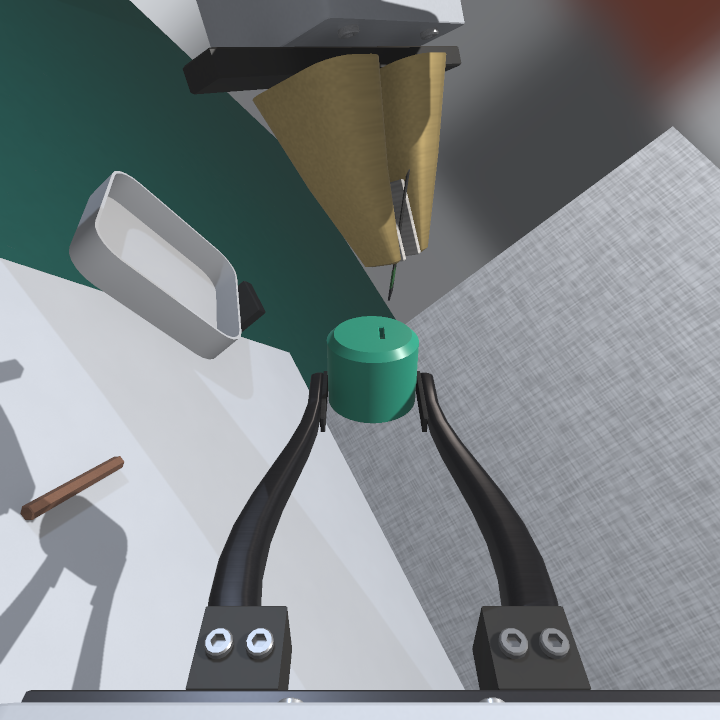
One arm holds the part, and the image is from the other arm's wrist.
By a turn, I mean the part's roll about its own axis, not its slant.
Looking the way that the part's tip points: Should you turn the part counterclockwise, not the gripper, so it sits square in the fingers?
no
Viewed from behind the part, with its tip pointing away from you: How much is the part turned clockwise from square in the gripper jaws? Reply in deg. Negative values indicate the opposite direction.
-29
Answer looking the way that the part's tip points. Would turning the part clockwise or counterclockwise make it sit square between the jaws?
clockwise
